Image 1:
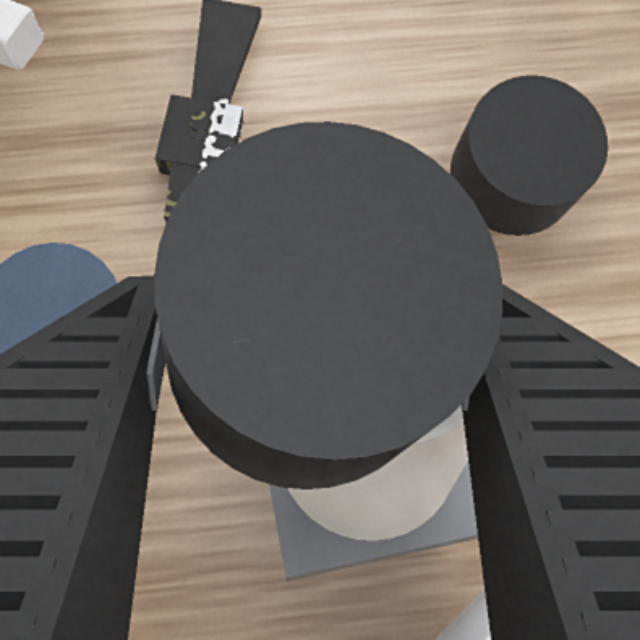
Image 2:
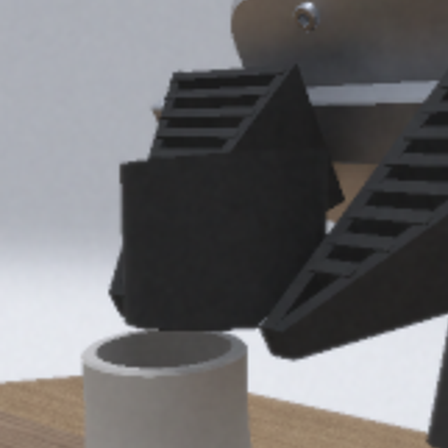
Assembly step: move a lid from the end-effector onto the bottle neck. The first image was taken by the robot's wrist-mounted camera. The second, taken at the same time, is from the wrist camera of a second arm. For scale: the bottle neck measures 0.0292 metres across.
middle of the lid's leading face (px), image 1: (305, 344)
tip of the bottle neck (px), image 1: (389, 326)
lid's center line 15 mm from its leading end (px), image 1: (318, 309)
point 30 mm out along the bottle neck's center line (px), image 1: (409, 219)
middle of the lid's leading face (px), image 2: (222, 319)
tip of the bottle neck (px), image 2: (163, 348)
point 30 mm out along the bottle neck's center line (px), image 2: (156, 174)
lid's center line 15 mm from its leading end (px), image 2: (222, 228)
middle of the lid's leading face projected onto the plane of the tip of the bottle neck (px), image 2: (222, 353)
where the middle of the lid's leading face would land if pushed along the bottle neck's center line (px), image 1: (305, 360)
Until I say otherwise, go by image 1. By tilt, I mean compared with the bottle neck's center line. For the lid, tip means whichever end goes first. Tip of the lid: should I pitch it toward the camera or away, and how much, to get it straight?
Toward, 5°
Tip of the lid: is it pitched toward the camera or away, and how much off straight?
Away, 5°
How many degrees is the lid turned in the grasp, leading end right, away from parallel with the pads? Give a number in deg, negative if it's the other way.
-6
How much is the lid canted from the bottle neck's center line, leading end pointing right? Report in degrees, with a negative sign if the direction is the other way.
-6
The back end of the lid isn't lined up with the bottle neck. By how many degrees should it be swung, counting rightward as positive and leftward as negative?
-6°
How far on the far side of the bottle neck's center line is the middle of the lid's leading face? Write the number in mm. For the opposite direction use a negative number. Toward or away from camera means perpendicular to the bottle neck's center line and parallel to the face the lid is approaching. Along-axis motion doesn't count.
-5
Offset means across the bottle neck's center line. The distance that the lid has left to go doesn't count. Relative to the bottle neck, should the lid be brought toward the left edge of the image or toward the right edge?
It should be brought toward the right edge.
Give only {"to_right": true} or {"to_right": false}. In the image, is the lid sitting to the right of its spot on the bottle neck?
{"to_right": false}
